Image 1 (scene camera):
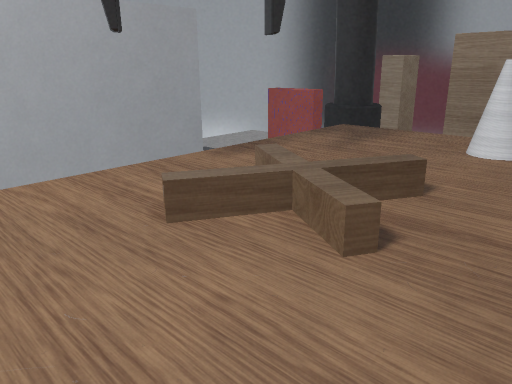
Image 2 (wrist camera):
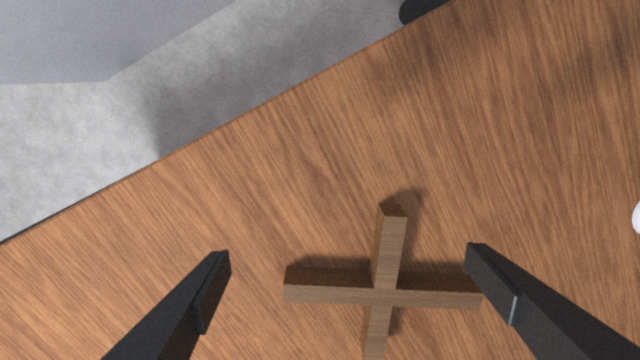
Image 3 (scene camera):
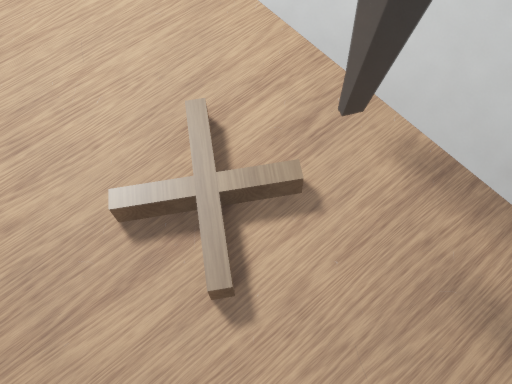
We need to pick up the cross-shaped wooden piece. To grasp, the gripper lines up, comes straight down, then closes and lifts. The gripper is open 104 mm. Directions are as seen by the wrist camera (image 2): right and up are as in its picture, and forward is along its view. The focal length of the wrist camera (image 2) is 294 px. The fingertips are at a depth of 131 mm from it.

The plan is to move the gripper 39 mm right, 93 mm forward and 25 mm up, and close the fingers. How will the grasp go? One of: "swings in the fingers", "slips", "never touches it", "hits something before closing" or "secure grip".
never touches it

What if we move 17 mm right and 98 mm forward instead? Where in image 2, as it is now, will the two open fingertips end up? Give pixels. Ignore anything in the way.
(290, 226) and (424, 222)

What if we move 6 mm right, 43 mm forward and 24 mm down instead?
(262, 281) and (438, 276)

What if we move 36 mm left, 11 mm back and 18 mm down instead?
(132, 312) and (388, 305)

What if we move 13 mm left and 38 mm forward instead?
(228, 243) and (409, 237)

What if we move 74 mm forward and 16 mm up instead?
(262, 209) and (412, 204)

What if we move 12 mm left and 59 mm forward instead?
(239, 236) and (400, 231)

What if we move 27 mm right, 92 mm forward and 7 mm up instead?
(303, 218) and (440, 213)
